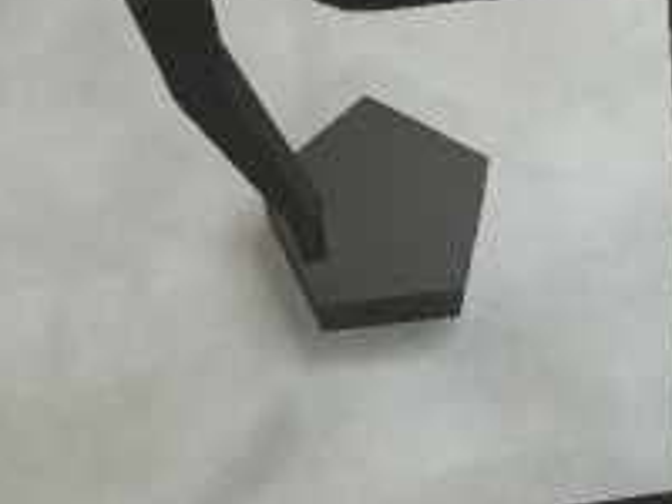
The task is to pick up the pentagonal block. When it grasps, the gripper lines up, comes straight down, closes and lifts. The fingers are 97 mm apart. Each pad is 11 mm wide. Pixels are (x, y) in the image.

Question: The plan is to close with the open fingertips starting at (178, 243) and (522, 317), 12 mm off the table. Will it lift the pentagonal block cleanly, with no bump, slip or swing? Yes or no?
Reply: Yes
